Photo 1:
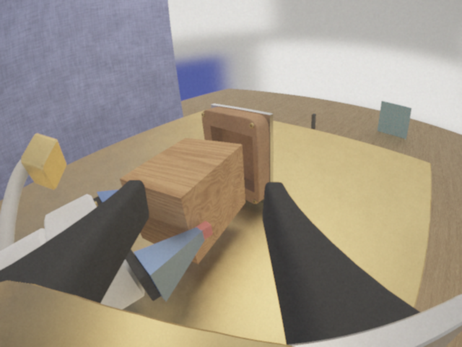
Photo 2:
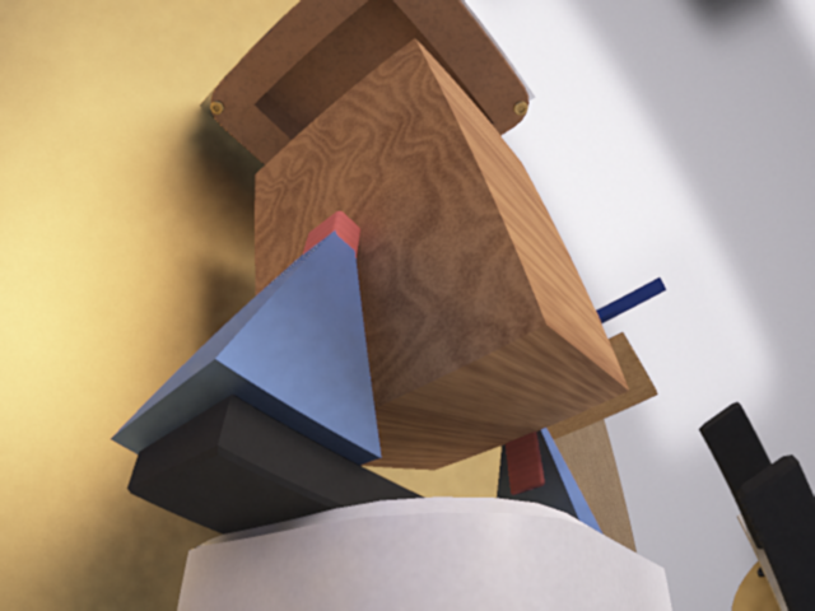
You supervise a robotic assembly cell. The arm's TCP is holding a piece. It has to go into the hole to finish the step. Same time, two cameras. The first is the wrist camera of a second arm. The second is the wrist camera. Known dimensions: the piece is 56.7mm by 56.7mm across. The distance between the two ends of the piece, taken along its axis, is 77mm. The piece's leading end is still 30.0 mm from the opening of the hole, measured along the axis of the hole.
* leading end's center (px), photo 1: (215, 170)
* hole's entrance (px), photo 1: (231, 158)
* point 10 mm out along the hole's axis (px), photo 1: (224, 161)
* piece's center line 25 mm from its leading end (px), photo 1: (199, 184)
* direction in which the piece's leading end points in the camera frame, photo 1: [0.47, -0.47, 0.75]
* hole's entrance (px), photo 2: (372, 109)
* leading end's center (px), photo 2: (396, 164)
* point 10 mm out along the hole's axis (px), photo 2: (370, 120)
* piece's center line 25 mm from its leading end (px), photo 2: (415, 227)
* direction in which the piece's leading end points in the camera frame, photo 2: [-0.20, -0.84, 0.51]
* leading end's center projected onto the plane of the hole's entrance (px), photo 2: (399, 125)
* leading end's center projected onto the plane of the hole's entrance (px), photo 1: (238, 158)
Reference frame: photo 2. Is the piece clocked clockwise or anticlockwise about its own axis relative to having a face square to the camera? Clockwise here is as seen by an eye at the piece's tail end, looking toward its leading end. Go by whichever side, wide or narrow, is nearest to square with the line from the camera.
anticlockwise
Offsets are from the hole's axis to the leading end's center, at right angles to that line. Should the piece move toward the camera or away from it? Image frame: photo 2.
toward
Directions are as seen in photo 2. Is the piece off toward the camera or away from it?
away
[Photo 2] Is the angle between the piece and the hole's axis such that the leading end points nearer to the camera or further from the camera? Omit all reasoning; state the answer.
nearer
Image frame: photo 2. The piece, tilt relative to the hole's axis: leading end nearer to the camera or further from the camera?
nearer
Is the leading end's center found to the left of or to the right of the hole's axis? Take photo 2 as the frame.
right
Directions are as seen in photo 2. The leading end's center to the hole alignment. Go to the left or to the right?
left
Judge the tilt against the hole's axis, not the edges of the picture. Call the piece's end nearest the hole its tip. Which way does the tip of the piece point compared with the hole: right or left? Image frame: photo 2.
Left
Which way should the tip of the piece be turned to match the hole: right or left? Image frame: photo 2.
Right
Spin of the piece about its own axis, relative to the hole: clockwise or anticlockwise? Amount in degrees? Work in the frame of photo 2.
0°
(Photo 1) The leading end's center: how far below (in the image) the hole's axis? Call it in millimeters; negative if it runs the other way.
3.1
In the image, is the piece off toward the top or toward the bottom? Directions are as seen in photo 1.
Bottom
